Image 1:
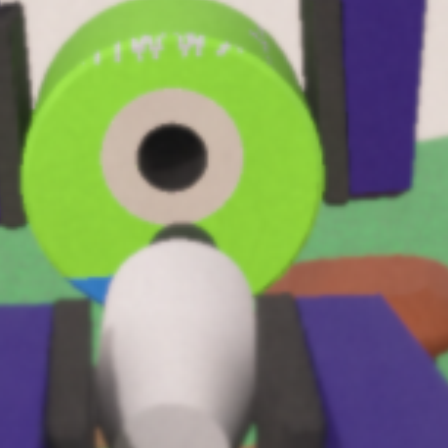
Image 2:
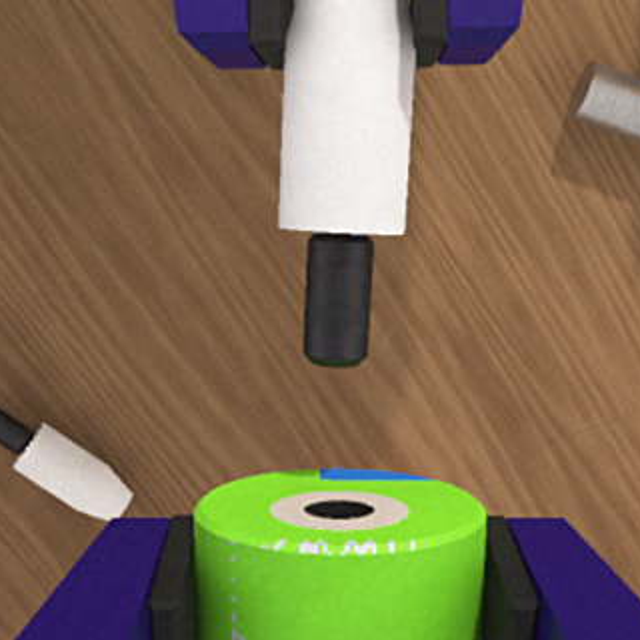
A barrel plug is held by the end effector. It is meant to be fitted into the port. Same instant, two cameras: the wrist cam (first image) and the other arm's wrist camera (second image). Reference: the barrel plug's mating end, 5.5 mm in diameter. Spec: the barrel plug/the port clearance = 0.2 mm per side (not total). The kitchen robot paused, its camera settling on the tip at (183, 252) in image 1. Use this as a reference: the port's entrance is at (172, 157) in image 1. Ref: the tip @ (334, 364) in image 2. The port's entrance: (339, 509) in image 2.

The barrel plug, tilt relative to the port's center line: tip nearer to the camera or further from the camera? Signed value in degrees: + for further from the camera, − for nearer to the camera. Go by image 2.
0

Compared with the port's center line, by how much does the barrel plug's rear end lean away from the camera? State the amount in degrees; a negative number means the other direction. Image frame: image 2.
0

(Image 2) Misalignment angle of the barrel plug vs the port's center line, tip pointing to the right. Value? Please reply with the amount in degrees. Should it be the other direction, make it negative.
-2

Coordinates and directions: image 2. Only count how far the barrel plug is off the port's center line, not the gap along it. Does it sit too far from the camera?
Yes.

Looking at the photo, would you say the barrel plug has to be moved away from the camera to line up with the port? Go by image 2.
No
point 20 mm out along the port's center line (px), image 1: (176, 243)
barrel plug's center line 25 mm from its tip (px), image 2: (350, 48)
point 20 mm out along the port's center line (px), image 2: (341, 266)
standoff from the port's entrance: 11.6 mm
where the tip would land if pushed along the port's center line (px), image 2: (333, 497)
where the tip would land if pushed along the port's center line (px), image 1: (180, 202)

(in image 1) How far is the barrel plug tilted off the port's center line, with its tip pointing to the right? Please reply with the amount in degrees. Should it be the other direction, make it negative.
2
